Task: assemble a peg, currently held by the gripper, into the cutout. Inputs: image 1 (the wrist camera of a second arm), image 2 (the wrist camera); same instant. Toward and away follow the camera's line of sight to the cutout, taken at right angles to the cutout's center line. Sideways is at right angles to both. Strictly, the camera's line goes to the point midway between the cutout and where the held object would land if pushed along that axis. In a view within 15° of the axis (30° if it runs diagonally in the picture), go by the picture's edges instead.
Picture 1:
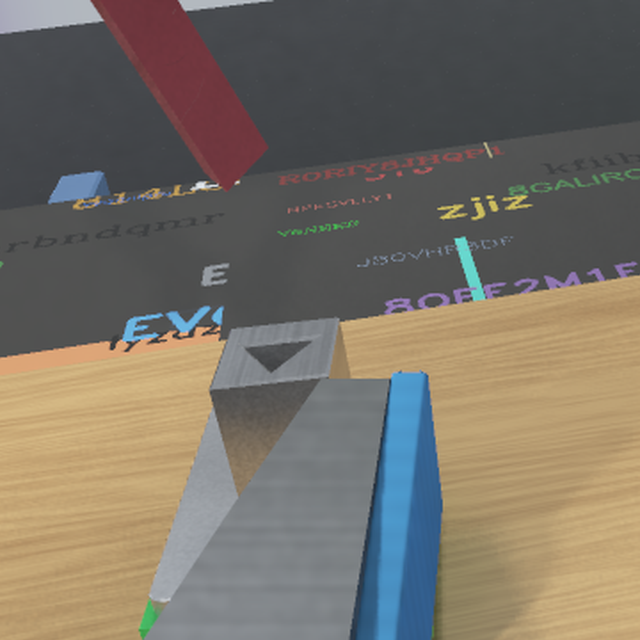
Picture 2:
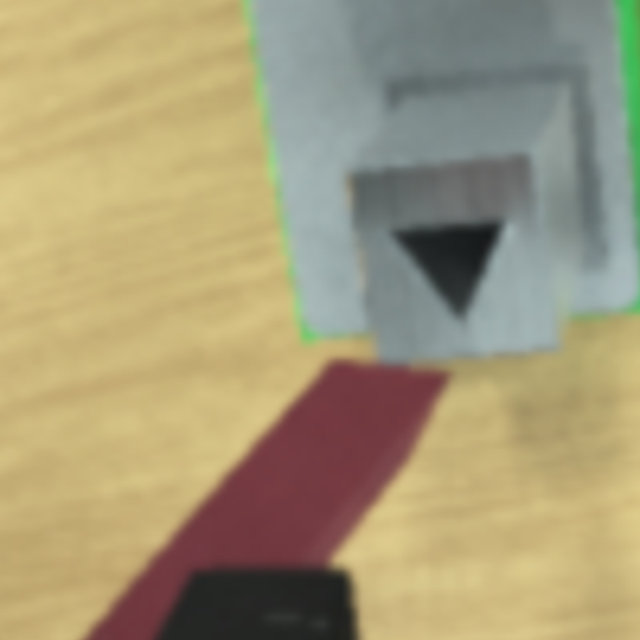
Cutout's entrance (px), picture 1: (276, 350)
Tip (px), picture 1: (233, 170)
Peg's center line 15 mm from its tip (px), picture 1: (166, 67)
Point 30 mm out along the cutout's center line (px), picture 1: (227, 143)
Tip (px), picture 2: (397, 397)
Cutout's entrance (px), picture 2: (451, 260)
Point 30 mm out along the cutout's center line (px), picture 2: (382, 396)
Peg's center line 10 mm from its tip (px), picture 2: (330, 477)
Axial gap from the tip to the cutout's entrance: 0.0268 m
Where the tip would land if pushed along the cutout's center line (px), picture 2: (456, 276)
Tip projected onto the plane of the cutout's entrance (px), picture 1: (276, 354)
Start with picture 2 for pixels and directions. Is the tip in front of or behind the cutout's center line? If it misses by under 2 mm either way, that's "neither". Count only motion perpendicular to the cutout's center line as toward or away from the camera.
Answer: neither
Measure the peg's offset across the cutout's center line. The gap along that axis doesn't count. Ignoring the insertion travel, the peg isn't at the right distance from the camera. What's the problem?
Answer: It's too far from the camera.
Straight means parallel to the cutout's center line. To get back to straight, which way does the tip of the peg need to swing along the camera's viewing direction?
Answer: Away from the camera
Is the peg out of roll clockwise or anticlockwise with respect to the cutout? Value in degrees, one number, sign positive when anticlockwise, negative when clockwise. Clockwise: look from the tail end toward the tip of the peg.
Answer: -3.7
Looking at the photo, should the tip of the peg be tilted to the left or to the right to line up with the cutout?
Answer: To the left.
